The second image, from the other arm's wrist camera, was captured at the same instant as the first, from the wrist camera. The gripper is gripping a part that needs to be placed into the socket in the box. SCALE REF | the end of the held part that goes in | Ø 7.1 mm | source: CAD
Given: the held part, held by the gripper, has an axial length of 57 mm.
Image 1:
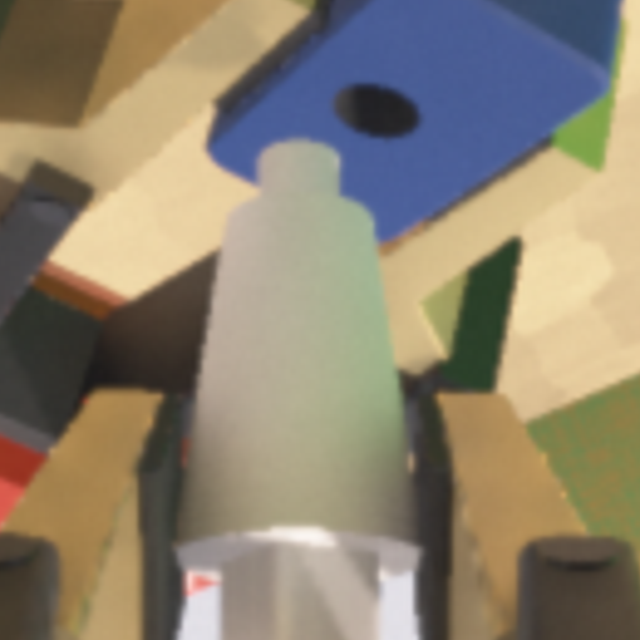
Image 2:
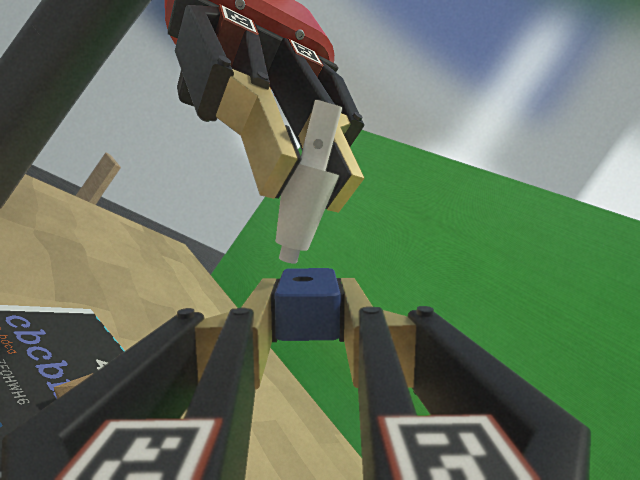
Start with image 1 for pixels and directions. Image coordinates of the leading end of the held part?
[299, 157]
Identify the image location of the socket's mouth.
[376, 111]
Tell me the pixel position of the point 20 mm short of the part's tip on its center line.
[299, 376]
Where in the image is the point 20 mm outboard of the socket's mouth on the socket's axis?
[329, 300]
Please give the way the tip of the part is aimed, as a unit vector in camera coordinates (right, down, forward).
[0.00, -0.92, 0.39]
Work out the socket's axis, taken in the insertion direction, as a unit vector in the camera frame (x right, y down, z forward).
[0.22, -0.83, 0.51]
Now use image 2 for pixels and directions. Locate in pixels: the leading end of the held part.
[287, 260]
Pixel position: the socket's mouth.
[302, 278]
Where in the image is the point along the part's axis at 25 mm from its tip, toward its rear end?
[304, 195]
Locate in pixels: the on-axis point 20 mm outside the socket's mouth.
[302, 227]
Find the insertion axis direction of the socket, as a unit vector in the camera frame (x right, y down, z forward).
[0.00, 0.99, 0.15]
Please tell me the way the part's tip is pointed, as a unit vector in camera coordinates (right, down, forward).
[-0.26, 0.95, 0.16]
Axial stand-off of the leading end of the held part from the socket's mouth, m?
0.0076 m
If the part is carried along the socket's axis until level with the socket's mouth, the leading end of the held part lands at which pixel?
[288, 279]
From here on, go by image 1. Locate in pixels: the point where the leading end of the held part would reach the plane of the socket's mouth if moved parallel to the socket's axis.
[317, 89]
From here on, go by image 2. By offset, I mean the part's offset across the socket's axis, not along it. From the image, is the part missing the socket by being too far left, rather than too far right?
Yes
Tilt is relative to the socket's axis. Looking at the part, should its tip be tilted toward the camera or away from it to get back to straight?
toward
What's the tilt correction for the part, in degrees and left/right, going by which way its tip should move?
15° right
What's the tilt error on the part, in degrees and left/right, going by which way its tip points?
15° left
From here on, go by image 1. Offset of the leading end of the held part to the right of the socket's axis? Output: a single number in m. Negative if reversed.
-0.0056
